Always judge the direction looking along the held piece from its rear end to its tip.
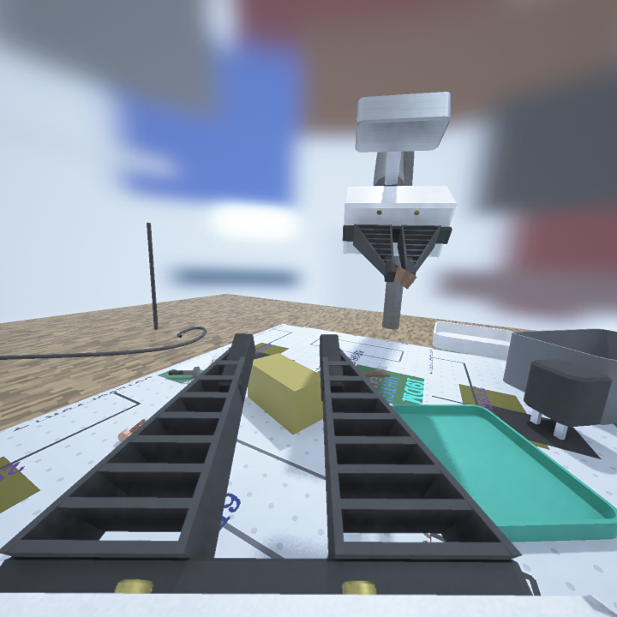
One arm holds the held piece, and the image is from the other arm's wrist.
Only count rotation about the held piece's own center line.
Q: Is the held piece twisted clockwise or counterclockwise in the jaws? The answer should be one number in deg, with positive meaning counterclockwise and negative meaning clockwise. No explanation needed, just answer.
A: +31
